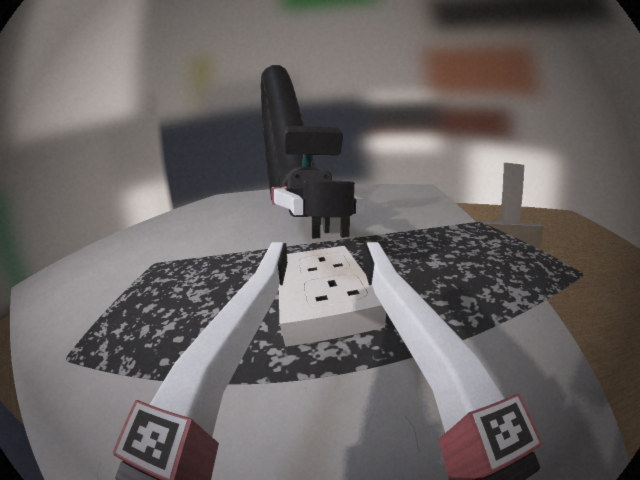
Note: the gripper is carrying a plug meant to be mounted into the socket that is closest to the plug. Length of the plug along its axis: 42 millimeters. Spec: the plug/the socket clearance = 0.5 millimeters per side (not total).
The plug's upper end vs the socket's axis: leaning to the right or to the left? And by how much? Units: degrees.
6 degrees right

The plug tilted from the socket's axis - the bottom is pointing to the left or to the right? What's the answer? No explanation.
left

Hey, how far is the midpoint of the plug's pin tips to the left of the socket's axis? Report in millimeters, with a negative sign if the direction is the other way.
-5.9

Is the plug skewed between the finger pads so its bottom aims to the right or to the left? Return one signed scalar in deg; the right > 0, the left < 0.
0

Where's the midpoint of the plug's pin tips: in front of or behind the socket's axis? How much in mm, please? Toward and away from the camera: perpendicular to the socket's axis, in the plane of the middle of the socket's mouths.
11.3 mm in front

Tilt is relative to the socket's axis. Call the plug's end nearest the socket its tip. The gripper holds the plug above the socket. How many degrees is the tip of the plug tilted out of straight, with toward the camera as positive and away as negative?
+4°

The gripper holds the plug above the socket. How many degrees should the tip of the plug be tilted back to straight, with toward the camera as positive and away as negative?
-4°

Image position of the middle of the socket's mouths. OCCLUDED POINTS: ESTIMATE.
[323, 262]

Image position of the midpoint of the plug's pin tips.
[328, 234]

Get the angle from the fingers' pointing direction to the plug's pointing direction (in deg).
90

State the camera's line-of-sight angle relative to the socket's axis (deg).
64

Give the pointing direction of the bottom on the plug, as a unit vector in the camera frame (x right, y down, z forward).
[-0.01, 0.96, 0.27]

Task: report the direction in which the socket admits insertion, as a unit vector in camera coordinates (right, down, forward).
[0.09, 0.93, 0.34]

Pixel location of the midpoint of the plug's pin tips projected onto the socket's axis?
[320, 230]

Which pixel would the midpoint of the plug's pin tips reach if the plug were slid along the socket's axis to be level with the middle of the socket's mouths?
[330, 267]
